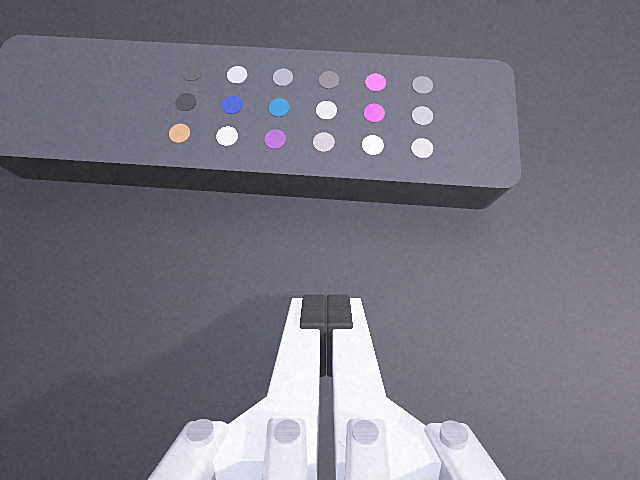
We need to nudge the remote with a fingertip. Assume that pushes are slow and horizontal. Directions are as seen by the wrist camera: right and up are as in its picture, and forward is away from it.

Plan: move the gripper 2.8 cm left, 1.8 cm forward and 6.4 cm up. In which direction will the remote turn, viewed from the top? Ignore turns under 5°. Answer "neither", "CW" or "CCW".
neither

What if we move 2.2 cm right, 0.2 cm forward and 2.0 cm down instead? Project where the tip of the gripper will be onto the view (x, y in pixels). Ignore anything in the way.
(396, 380)

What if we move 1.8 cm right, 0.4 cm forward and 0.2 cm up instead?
(384, 310)

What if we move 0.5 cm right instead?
(342, 319)
